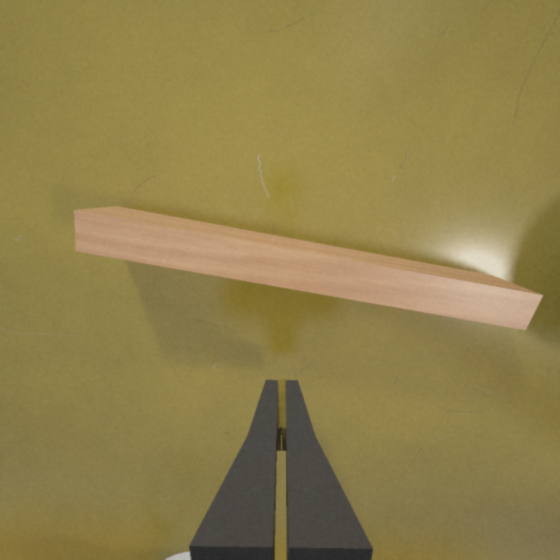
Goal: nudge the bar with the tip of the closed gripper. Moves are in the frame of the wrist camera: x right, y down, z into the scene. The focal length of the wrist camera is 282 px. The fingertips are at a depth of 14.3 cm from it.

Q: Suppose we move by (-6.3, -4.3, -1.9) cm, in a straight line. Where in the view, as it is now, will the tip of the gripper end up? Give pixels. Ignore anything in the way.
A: (138, 307)

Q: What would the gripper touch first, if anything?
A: Nothing
